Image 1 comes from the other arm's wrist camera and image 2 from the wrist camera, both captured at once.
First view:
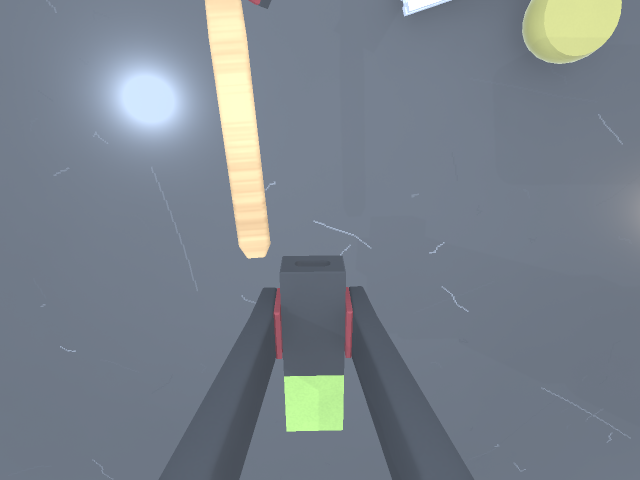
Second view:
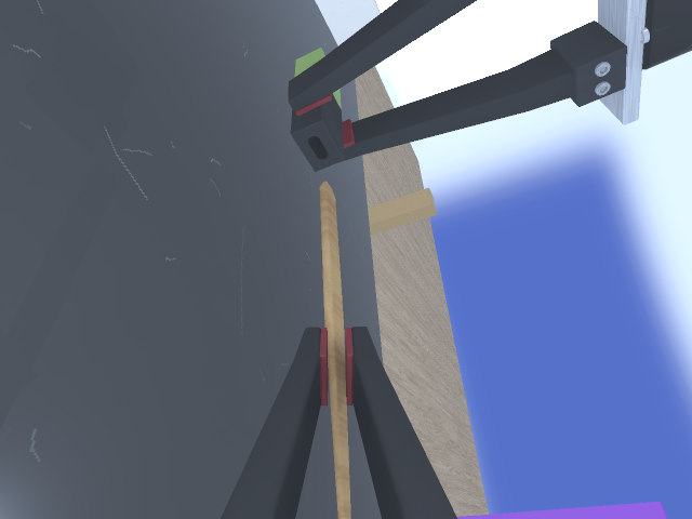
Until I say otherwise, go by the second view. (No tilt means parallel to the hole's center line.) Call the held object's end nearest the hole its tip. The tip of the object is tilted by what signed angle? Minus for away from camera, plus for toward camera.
+3°
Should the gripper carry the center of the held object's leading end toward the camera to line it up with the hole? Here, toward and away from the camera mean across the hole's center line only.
yes
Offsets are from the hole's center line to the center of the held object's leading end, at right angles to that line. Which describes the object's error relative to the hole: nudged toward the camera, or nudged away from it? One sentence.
It's nudged away from the camera.
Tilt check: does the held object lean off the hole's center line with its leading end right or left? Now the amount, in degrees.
left, 1 degree
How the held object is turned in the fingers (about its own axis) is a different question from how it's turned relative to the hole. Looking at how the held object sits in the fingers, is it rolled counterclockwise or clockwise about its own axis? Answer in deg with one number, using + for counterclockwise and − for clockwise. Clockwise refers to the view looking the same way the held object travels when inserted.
26
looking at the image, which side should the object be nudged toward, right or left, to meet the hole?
left
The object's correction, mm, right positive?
-3.3 mm
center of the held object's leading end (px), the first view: (256, 256)
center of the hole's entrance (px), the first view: (312, 263)
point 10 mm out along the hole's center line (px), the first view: (312, 231)
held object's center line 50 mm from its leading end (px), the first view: (233, 83)
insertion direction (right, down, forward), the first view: [0.01, 0.94, 0.35]
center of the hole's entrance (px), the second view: (318, 148)
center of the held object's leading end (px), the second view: (327, 186)
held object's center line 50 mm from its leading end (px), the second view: (332, 290)
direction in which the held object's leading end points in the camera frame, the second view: [-0.06, -0.79, 0.61]
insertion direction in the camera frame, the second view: [-0.04, -0.76, 0.65]
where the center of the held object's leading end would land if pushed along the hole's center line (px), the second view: (327, 185)
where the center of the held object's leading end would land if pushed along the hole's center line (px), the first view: (256, 257)
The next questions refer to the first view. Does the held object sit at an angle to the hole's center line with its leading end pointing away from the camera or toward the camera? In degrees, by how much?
0 degrees
